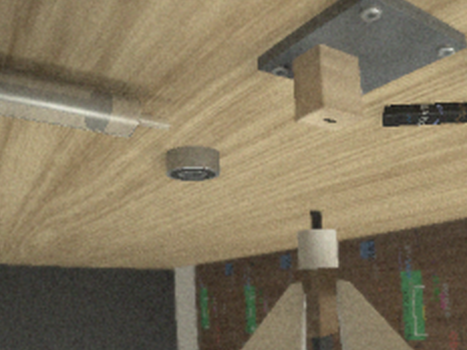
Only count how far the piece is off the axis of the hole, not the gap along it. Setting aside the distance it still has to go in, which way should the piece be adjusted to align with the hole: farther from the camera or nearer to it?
Farther
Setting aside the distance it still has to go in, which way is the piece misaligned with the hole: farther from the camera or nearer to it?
Nearer
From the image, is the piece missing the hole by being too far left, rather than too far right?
Yes
